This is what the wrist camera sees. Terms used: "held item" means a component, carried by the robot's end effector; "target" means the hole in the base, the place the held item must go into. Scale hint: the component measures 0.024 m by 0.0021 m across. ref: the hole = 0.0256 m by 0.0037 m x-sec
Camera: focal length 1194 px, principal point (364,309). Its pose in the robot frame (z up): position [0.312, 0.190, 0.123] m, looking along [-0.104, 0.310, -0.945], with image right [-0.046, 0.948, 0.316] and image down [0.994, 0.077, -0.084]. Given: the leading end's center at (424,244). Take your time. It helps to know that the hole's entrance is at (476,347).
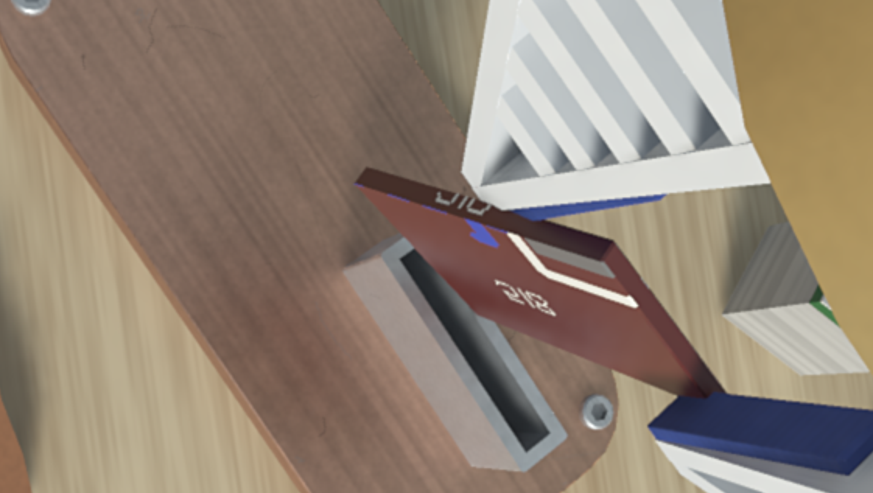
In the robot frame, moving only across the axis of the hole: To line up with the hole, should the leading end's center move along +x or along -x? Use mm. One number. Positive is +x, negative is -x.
+10
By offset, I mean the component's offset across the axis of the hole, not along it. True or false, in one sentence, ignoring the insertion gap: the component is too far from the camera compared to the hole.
False, it is not too far from the camera.
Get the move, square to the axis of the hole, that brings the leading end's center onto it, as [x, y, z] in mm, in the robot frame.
[9.7, 8.7, 0.0]
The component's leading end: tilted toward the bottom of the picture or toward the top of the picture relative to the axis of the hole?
up
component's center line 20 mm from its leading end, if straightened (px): (507,214)
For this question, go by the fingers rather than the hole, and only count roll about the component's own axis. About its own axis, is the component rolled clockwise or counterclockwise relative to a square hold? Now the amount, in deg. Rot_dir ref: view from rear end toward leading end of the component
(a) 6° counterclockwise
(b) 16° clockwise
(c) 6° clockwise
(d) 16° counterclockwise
d
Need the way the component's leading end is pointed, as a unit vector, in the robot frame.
[-0.32, -0.36, -0.88]
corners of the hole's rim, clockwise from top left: (398,258), (425,240), (550,433), (526,453)
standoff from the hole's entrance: 6 mm
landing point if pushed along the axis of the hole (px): (404,252)
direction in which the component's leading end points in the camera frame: [-0.60, -0.27, 0.75]
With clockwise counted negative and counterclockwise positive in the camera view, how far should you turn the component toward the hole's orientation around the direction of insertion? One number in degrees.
-21°
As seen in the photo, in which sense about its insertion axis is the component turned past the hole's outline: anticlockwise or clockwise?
anticlockwise
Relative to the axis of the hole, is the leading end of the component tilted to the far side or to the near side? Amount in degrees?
near side, 16°
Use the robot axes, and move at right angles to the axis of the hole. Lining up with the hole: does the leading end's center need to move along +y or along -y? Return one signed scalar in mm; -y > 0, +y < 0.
-9
